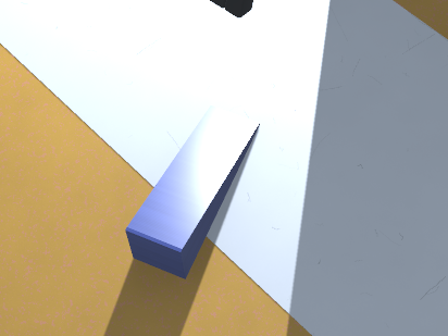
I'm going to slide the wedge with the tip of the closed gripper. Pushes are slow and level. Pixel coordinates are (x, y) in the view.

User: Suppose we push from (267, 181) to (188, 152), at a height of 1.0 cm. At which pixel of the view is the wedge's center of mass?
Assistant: (186, 201)

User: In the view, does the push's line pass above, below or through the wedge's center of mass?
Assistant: Above it

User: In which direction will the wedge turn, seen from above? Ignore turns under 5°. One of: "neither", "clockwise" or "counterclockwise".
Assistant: counterclockwise
